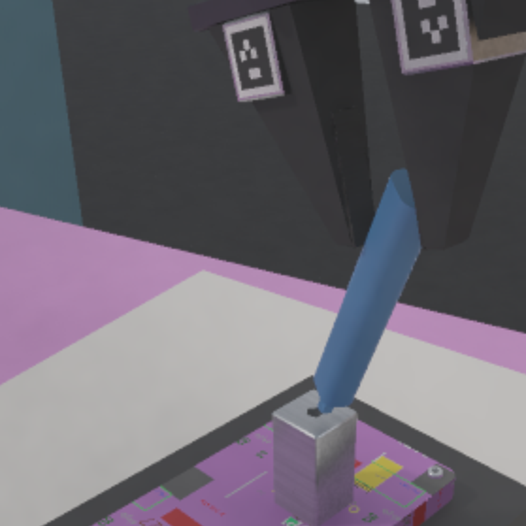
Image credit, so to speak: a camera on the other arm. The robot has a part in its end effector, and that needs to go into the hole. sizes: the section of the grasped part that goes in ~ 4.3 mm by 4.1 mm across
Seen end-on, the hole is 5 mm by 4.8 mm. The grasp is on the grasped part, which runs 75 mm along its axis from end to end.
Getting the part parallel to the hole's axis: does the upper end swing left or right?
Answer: Left

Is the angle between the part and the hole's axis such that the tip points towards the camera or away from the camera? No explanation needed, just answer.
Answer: Away

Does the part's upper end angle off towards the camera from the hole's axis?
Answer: Yes

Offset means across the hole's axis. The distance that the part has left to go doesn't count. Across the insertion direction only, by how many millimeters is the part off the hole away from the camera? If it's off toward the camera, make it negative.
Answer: -2.9 mm

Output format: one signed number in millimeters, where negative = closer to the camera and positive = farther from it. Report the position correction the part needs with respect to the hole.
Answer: 2.9
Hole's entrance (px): (315, 412)
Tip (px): (324, 408)
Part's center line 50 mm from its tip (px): (380, 275)
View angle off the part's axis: 41°
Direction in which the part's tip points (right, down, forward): [-0.25, 0.62, 0.74]
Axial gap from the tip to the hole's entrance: 3.4 mm
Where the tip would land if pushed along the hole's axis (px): (324, 418)
